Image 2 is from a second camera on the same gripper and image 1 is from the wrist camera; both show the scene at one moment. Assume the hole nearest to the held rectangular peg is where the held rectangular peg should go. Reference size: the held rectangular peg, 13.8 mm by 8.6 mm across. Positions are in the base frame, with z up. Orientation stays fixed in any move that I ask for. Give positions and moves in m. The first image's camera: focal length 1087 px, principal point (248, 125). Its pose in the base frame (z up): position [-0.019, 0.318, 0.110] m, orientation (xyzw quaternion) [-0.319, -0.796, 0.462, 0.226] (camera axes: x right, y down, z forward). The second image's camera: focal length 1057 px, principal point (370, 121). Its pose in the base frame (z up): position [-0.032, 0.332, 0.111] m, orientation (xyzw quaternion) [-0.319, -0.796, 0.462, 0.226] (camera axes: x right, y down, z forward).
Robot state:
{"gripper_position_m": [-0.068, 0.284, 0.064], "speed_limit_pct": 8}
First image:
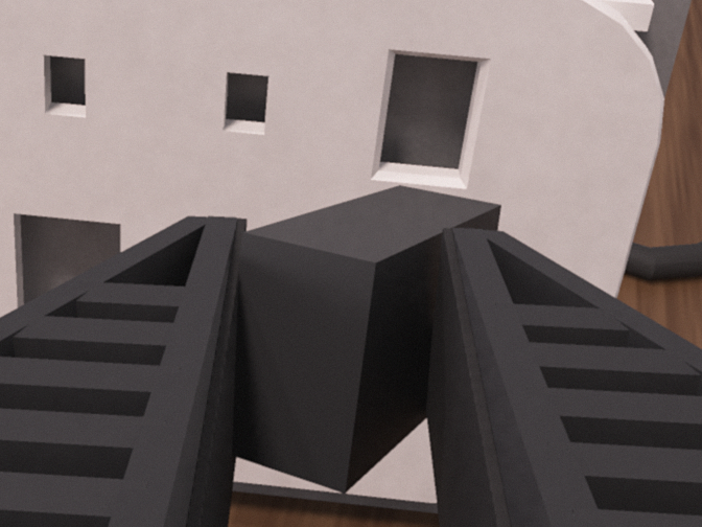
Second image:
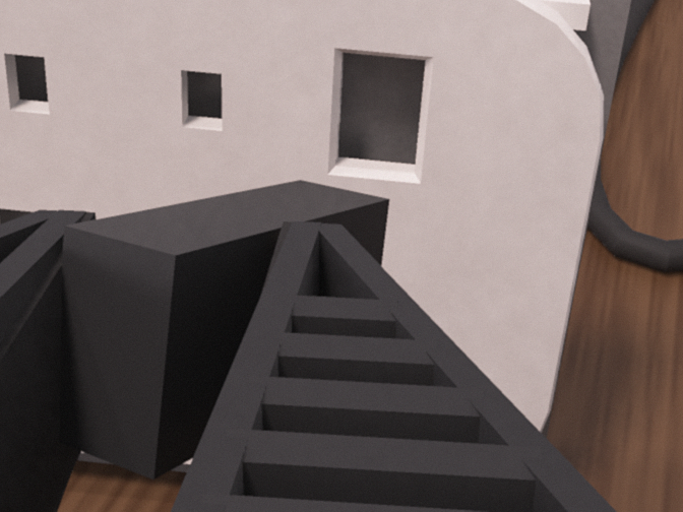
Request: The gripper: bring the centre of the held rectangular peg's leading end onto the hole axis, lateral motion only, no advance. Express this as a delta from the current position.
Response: [-0.001, 0.001, -0.002]
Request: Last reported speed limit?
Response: 8%
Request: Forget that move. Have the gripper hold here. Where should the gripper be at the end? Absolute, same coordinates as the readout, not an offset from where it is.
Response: [-0.068, 0.284, 0.064]
